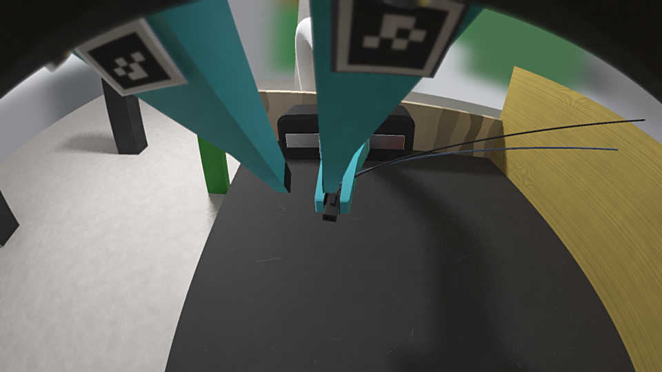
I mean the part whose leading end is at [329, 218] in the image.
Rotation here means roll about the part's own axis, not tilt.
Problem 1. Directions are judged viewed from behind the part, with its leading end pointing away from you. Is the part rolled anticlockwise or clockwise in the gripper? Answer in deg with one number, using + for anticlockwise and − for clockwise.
+8

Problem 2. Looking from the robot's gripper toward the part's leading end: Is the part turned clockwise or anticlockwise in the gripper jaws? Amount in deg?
8° anticlockwise
